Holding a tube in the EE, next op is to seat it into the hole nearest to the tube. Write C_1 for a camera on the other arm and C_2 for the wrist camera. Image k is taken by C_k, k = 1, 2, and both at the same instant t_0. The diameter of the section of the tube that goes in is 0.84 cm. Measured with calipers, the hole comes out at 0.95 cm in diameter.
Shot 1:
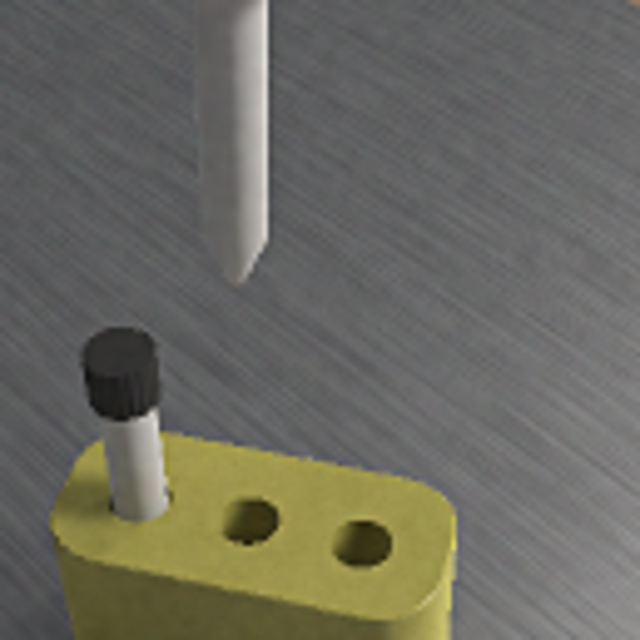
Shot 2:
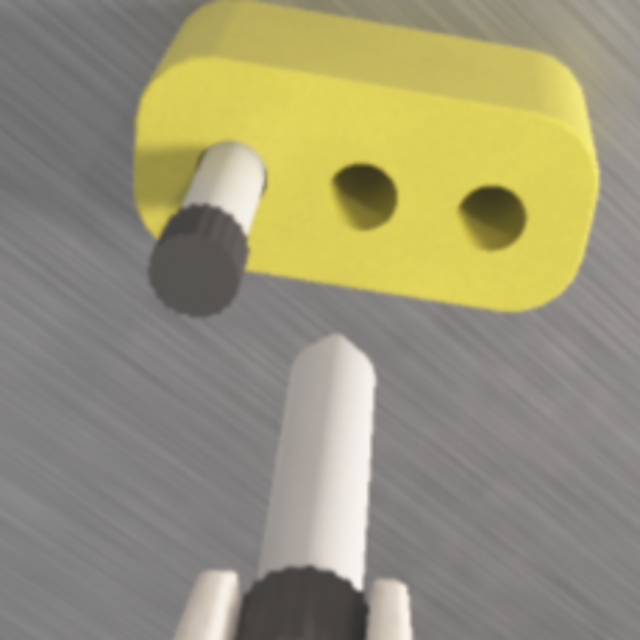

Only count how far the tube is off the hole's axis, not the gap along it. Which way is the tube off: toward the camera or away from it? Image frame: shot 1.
Away from the camera, 2.1 mm.
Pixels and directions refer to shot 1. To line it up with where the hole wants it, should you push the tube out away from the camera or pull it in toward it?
Pull in
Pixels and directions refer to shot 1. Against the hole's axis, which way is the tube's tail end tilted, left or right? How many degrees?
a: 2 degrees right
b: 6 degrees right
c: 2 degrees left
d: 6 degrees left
a
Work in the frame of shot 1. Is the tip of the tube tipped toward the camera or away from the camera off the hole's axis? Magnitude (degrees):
0 degrees
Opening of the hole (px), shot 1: [248, 520]
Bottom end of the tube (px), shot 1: [236, 280]
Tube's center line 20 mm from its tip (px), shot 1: [233, 154]
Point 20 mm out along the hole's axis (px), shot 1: [241, 426]
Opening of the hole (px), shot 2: [362, 197]
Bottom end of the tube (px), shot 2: [336, 343]
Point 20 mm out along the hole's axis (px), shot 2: [351, 261]
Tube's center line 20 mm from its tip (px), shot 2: [325, 443]
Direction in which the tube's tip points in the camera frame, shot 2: [-0.01, -0.58, 0.81]
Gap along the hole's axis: 44.8 mm
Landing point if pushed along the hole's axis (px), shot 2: [363, 181]
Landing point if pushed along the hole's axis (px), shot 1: [251, 510]
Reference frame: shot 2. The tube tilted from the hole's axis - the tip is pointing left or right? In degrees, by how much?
2 degrees left
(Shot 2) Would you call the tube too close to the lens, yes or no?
Yes
